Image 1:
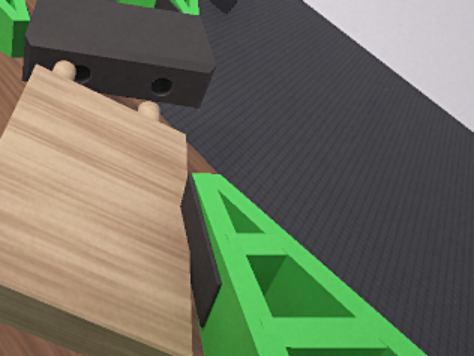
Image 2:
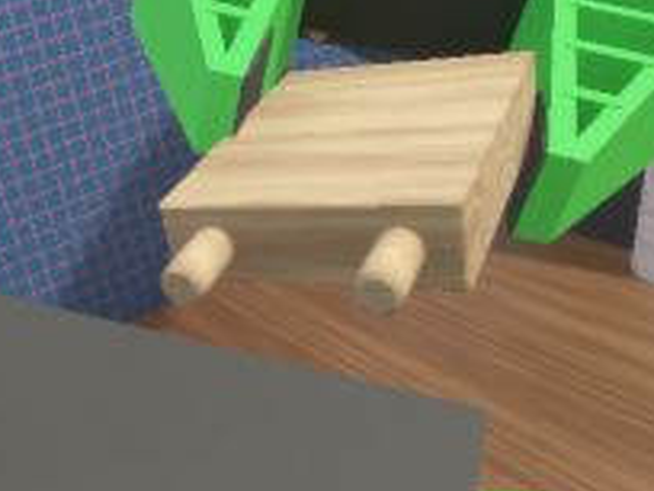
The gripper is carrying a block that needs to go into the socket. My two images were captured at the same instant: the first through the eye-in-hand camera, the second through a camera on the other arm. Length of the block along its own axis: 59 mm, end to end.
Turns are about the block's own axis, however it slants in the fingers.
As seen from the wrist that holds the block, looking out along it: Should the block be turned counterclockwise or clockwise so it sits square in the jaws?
Counterclockwise
